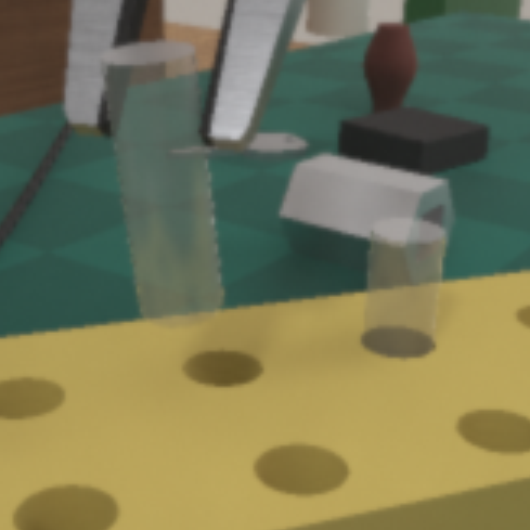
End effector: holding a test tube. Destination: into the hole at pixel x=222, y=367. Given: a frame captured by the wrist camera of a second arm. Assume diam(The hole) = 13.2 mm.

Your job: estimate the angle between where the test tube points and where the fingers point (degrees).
46 deg
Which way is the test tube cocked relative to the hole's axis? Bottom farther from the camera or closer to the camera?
farther
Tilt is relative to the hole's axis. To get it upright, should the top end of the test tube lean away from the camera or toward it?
away
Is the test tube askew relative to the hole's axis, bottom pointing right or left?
right
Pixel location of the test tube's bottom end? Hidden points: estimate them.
(182, 309)
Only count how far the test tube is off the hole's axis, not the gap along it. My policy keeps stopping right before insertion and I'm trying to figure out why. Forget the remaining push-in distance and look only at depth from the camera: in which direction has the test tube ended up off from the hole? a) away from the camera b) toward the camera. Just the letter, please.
b
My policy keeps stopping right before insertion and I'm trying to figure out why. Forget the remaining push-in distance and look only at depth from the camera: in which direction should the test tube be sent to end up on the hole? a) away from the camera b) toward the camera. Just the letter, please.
a
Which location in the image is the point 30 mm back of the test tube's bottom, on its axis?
(155, 109)
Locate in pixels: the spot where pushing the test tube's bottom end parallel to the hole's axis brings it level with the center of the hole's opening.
(182, 399)
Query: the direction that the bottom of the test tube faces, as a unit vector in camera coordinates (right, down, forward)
[0.07, 0.86, 0.50]
